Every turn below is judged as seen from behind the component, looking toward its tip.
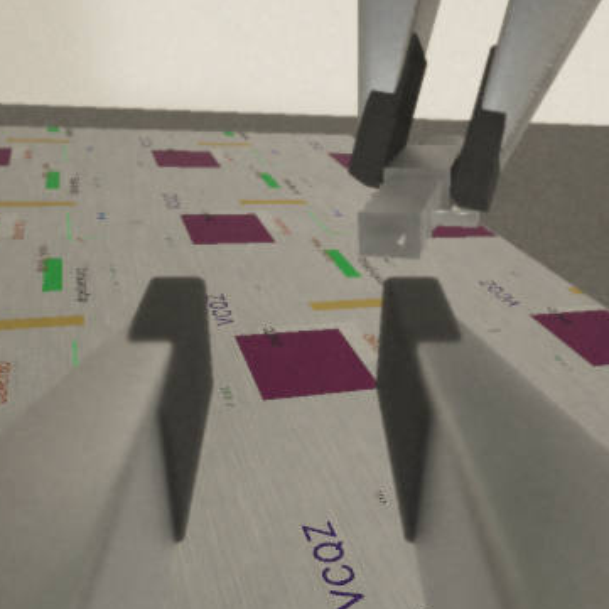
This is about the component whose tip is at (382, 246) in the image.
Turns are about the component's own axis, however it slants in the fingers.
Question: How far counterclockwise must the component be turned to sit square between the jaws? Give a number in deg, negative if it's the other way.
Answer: 10
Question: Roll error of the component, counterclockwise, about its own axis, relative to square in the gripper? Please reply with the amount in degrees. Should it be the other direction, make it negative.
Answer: -10
